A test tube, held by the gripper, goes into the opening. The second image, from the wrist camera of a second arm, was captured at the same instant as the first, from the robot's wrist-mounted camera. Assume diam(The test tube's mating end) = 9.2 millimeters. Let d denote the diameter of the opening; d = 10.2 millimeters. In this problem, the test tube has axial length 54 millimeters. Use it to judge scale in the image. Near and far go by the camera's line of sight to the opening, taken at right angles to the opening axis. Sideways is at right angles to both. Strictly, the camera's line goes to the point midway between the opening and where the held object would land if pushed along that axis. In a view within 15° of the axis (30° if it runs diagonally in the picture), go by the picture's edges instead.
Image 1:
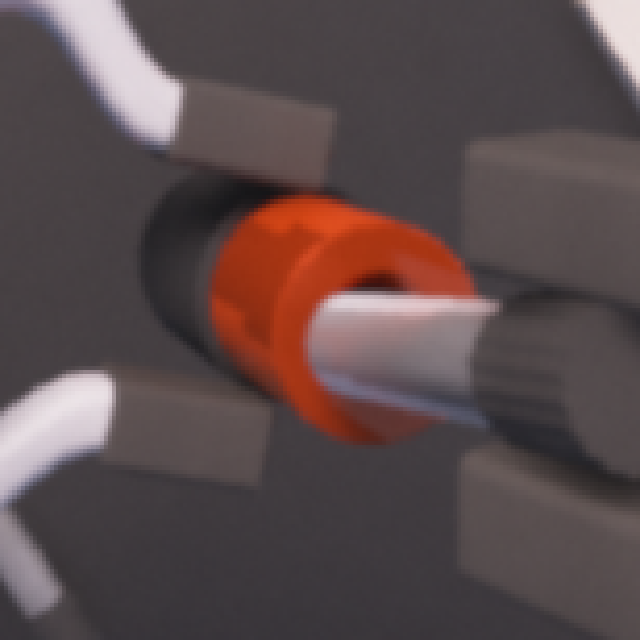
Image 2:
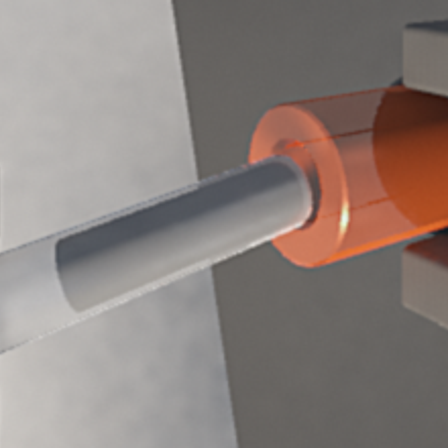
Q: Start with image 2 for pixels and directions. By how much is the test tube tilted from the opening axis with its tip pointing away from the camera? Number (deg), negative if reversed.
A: -3

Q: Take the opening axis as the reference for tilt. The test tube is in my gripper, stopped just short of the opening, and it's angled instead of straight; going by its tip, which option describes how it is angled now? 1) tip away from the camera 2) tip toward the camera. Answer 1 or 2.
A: 2

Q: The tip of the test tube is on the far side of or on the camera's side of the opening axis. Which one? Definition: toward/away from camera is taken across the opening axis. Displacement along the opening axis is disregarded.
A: camera's side

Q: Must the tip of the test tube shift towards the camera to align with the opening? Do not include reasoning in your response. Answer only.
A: no

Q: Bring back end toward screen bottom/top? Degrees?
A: Toward screen top, 7°

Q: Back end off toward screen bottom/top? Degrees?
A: Toward screen bottom, 7°

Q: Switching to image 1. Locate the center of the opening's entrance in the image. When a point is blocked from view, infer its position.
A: (379, 333)

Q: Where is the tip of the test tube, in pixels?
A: (349, 343)

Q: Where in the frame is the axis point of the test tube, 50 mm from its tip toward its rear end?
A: (614, 381)

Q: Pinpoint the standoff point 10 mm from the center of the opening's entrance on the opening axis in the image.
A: (416, 353)

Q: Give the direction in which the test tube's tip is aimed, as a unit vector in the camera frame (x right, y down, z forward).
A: [-0.30, 0.19, 0.93]

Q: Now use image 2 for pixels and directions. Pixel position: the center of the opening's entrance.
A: (292, 183)

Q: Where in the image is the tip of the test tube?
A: (291, 187)

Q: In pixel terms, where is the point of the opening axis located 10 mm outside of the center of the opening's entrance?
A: (229, 198)

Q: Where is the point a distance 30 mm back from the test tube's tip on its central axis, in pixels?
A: (66, 276)

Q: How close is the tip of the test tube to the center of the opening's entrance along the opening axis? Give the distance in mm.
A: 3 mm

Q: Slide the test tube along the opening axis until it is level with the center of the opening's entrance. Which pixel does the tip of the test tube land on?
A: (311, 183)

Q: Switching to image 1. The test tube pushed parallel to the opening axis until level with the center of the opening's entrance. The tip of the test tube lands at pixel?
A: (338, 337)
